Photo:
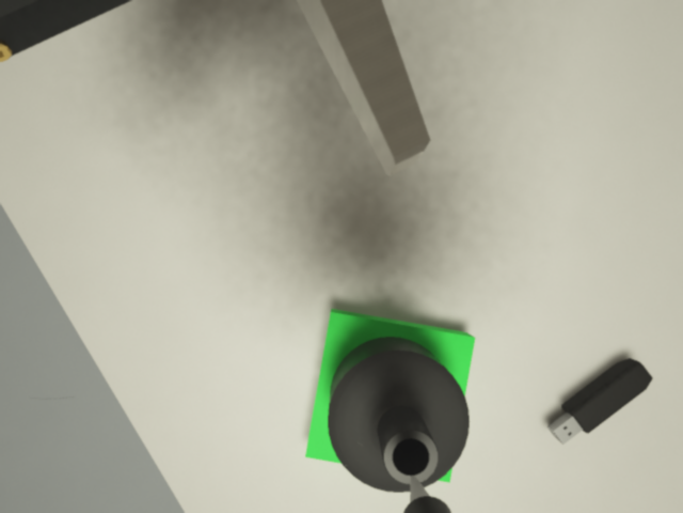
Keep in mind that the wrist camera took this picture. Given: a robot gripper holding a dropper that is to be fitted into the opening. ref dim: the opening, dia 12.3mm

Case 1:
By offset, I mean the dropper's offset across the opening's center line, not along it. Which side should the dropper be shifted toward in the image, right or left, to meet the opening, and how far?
Right, 1.4 mm
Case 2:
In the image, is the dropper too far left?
Yes
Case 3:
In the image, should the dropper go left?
No
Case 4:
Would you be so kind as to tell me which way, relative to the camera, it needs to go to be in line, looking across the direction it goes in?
Toward the camera
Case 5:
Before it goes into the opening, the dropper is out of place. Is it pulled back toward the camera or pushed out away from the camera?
Pushed out
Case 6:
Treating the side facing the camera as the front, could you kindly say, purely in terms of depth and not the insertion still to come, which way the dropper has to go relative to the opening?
Toward the front
